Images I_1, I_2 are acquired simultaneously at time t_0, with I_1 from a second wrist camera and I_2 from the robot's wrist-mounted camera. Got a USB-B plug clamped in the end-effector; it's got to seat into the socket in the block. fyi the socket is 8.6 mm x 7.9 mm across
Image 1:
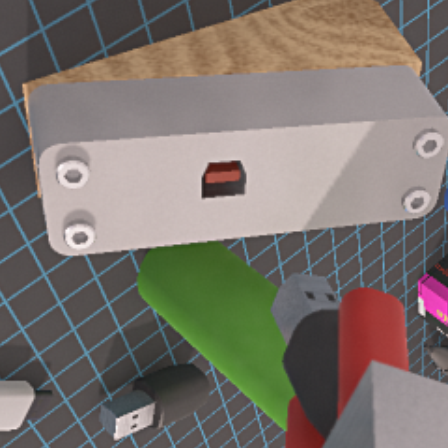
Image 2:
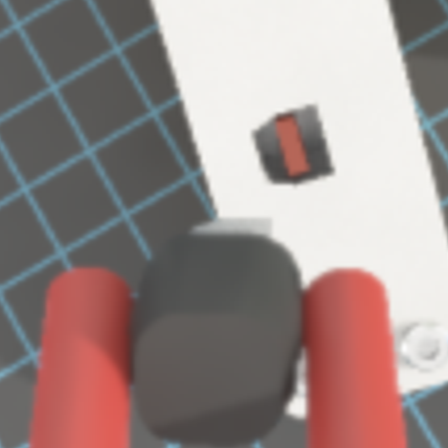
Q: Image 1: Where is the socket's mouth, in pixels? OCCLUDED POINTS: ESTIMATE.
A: (223, 179)

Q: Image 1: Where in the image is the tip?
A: (300, 292)

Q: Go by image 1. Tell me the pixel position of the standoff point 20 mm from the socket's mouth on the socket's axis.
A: (250, 246)

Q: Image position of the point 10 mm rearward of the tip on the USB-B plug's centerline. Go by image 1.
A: (321, 333)

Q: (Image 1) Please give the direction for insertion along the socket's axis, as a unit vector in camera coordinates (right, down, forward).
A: [-0.31, -0.72, 0.62]

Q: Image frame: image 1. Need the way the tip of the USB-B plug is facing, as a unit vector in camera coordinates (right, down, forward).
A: [-0.35, -0.67, 0.66]

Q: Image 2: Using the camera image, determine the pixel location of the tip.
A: (232, 259)

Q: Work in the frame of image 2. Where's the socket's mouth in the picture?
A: (292, 148)

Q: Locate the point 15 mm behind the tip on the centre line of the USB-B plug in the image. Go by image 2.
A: (221, 315)

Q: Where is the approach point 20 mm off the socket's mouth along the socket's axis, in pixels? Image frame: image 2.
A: (300, 198)

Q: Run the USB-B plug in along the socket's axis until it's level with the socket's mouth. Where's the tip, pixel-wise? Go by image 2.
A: (229, 145)

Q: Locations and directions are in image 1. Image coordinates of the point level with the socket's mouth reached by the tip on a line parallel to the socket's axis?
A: (237, 147)

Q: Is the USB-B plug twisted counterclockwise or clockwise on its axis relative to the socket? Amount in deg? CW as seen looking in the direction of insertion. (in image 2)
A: 16° clockwise

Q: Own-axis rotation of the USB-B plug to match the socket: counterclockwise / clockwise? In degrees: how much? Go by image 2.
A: 16° counterclockwise

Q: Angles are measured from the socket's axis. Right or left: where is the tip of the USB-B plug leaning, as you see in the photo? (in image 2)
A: right

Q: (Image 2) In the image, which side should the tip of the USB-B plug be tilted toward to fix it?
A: Left

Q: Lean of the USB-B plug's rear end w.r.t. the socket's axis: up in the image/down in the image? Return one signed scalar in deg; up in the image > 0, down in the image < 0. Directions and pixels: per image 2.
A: 1

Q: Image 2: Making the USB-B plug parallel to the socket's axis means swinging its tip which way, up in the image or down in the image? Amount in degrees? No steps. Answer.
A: 1° up

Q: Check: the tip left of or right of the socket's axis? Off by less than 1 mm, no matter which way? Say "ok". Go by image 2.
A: Left

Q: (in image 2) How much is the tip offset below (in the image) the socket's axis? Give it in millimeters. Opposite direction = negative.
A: -0.4

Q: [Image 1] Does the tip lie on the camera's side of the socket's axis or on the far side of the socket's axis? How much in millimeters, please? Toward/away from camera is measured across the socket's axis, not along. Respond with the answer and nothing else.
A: 5.4 mm to the camera's side

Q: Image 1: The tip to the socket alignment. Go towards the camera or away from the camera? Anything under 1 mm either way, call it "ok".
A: Away
